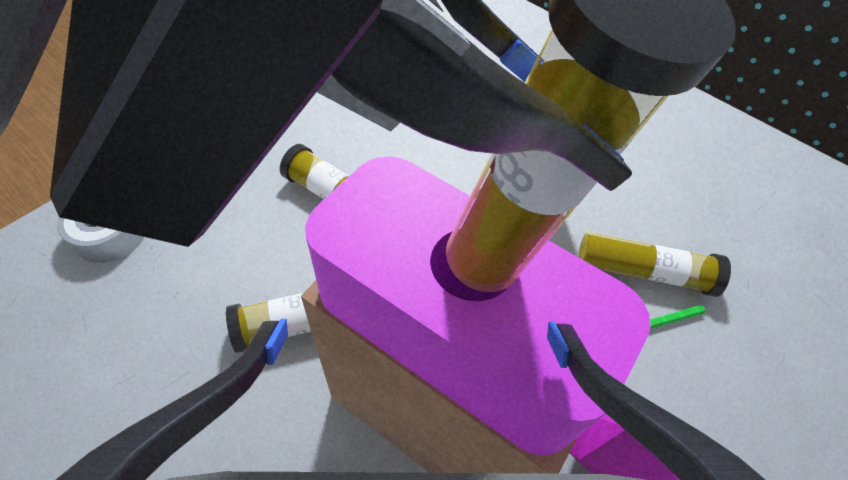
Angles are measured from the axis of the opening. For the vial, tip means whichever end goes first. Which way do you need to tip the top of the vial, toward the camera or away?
away

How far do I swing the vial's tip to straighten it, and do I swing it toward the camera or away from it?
3°, toward the camera

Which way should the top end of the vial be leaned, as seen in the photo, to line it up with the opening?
Left

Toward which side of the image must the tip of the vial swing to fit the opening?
Right

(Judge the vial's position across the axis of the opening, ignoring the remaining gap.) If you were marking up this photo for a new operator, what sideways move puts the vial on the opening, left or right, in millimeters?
Left, 2.5 mm
